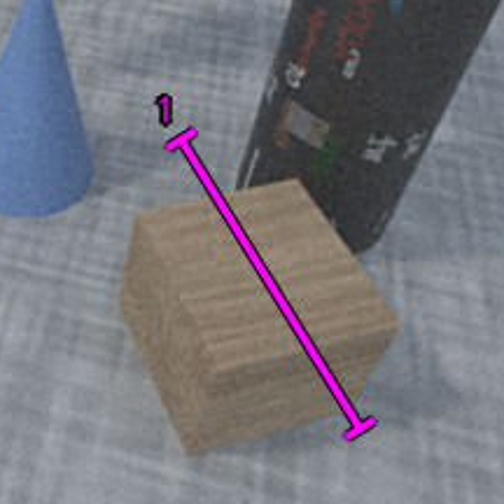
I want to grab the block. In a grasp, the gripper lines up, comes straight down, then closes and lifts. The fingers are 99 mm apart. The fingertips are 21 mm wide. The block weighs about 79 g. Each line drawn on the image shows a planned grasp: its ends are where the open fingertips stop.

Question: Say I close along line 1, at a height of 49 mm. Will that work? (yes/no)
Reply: no
